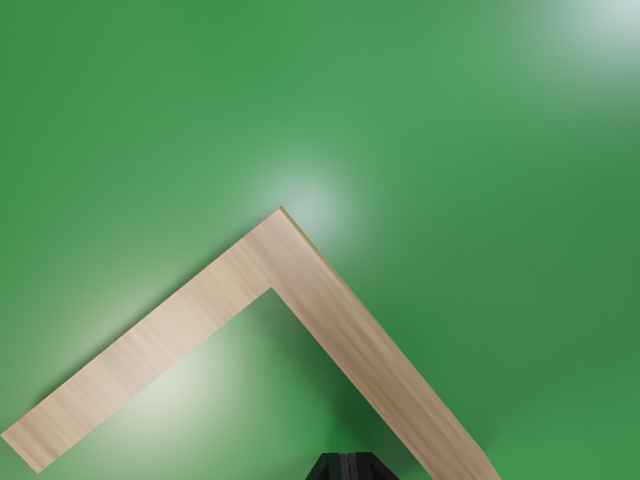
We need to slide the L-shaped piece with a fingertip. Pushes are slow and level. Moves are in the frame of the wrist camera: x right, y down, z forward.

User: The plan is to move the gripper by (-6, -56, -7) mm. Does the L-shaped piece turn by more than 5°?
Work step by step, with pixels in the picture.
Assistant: The push goes from (346, 478) to (325, 290).
In the picture, it goes mostly up.
The center of mass is at (266, 355). Projected to the push's height, it's at (267, 351).
The push's line passes right of the center of mass.
Pushing up, right of the center of mass, turns it counterclockwise.
Answer: Yes.
